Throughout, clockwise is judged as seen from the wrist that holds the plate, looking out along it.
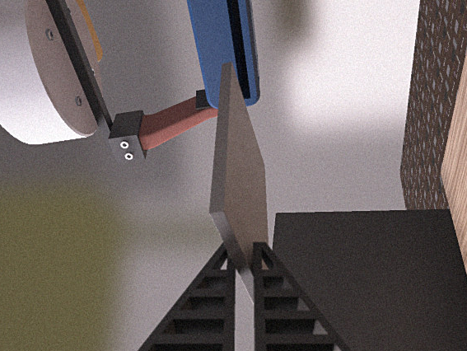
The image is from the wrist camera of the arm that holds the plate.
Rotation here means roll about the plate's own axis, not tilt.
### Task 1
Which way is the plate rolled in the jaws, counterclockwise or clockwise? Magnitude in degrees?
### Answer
counterclockwise, 16°
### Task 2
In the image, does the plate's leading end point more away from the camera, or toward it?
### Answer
away
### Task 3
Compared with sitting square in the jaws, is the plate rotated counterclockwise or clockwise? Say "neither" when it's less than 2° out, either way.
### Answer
counterclockwise
